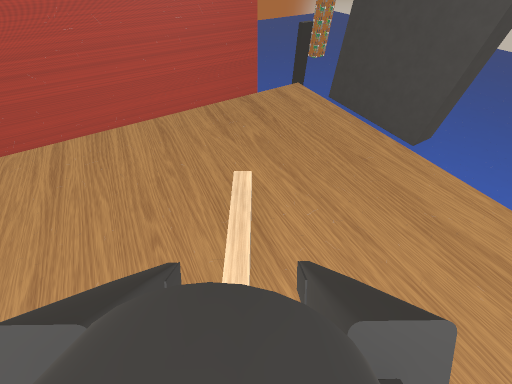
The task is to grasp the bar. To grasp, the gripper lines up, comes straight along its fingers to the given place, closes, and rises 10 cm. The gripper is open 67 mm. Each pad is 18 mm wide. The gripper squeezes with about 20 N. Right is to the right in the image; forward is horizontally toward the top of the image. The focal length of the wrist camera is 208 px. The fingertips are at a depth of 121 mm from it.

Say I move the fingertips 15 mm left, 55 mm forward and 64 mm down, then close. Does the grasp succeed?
Yes.

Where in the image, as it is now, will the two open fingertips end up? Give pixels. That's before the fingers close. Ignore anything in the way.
[197, 241] and [265, 241]
